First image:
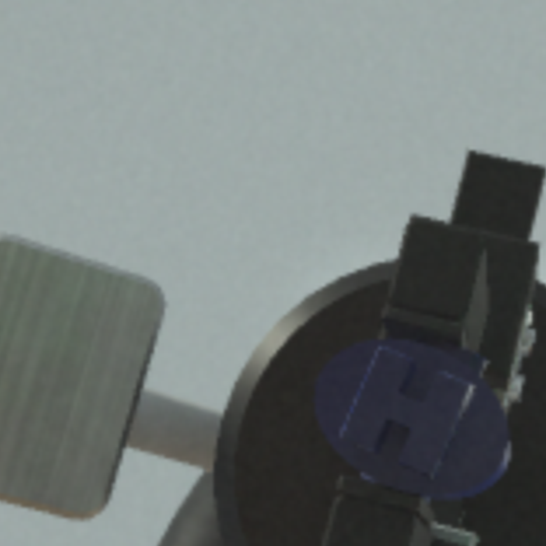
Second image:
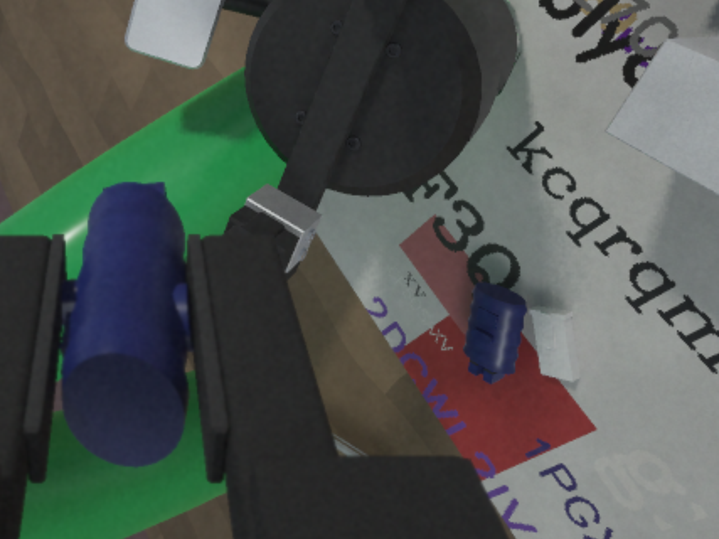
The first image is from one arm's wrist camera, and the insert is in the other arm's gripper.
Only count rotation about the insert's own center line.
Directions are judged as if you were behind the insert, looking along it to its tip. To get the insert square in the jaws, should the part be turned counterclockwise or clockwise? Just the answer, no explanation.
clockwise
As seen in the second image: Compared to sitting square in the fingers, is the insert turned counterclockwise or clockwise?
counterclockwise
